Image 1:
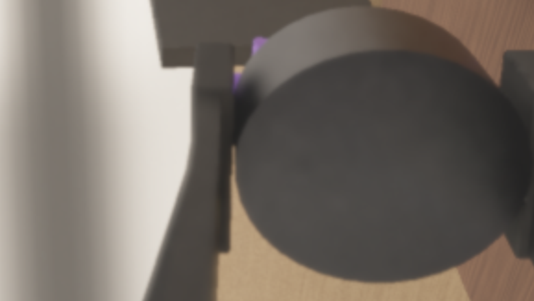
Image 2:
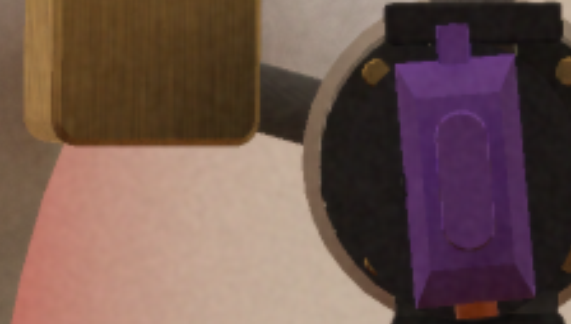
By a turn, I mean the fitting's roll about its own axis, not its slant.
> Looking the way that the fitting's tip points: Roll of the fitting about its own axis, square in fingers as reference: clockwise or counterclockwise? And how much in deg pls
4° clockwise
